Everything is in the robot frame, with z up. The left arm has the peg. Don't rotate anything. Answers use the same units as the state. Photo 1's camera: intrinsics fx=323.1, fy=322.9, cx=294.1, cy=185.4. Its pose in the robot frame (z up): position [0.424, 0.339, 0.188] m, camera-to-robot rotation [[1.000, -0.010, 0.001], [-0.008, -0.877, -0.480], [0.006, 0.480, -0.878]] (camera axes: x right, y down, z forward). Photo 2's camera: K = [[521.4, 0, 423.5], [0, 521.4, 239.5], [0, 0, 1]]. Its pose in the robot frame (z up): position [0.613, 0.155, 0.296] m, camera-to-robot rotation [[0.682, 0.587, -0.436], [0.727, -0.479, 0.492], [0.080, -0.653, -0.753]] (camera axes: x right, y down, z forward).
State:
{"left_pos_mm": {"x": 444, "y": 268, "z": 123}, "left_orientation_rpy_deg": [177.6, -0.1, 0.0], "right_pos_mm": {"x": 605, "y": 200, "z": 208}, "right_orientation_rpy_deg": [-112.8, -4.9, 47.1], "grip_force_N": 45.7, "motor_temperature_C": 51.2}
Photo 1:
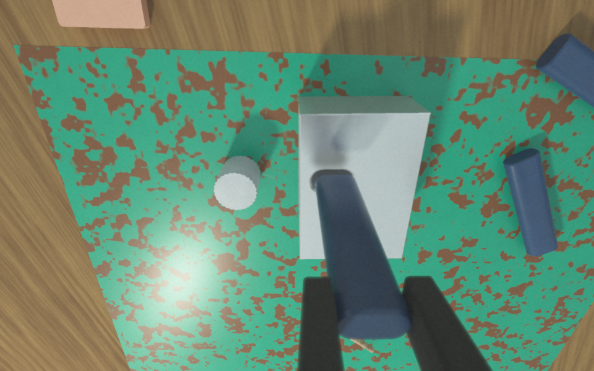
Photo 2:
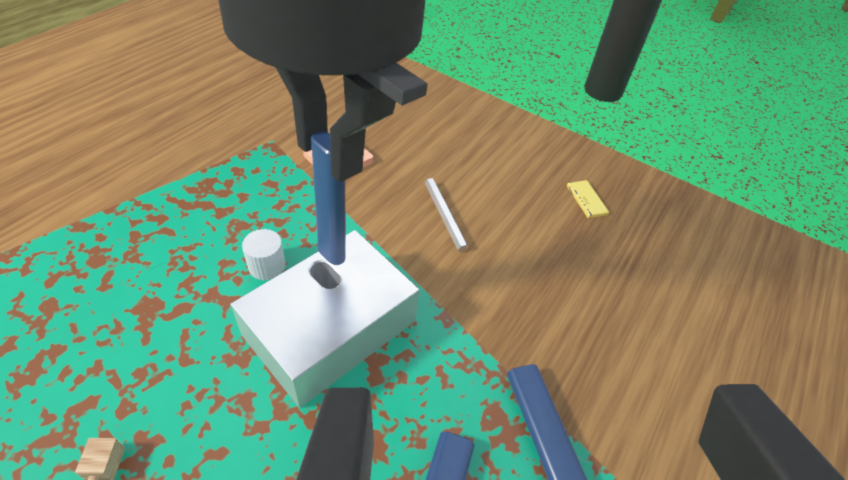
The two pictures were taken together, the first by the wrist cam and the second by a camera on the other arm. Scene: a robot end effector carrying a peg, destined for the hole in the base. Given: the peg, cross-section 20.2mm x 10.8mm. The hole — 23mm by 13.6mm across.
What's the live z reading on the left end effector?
123
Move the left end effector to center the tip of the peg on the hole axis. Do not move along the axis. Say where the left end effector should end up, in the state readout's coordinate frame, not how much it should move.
{"x": 444, "y": 262, "z": 123}
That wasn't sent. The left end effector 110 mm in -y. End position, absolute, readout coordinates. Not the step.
{"x": 444, "y": 158, "z": 123}
